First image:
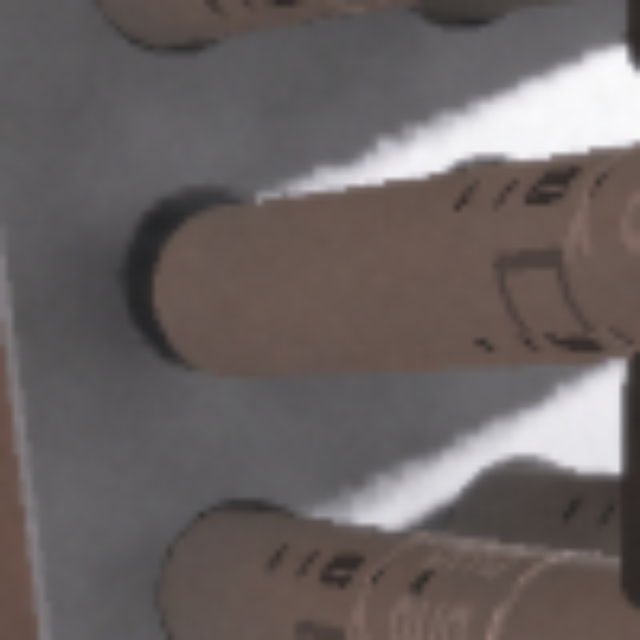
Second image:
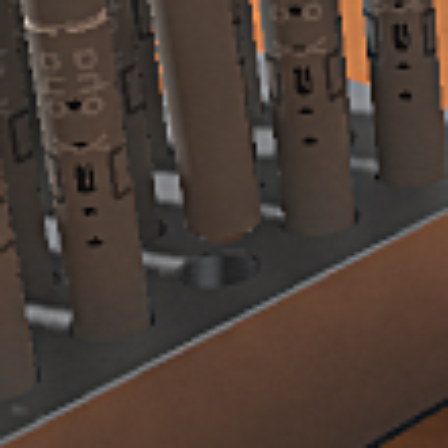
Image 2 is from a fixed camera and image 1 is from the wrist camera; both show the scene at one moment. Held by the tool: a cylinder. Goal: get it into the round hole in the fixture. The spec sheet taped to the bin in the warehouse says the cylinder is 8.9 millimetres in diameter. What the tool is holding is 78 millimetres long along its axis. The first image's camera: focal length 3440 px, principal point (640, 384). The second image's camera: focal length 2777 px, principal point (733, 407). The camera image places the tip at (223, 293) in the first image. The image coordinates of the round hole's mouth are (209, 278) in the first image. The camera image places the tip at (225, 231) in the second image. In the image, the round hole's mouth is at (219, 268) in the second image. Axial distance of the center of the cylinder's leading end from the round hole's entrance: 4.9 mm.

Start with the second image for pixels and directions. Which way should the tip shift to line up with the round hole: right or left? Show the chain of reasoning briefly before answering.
Tip at (225, 231), round hole at (219, 268)
Gap along the axis ≈ 4.9 mm
Pushed straight in, it lands at (230, 269)
Its miss has a component of 11.3 px right
Scale that way ≈ 8.5 px/mm
Offset = 11.3 / 8.5 = 1.3 mm
Answer: Left
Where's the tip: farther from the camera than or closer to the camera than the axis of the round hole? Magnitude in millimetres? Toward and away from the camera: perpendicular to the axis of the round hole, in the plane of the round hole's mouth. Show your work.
The second image: tip at (225, 231), round hole at (219, 268)
The first image: tip at (223, 293), round hole at (209, 278)
Let g be the gap along the axis, d the offset away from the second image's camera, and s the offset to the right in the second image
s ≈ 1.3 mm
In the second image it looks 4.2 mm out along the axis: 0.9 g + 0.44 d = 4.2
In the first image it looks 0.7 mm out along the axis: 0.38 g + 0.76 d - 0.53 s = 0.7
Solving: g = 5.0 mm, d = -0.7 mm
Answer: 0.7 mm closer
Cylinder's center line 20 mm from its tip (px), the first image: (388, 276)
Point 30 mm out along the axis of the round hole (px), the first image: (460, 273)
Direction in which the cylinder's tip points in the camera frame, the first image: [-0.49, 0.01, 0.87]
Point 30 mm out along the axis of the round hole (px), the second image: (189, 33)
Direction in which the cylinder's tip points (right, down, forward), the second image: [0.05, 0.86, 0.51]
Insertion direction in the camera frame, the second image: [0.02, 0.87, 0.49]
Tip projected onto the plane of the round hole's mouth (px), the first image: (187, 293)
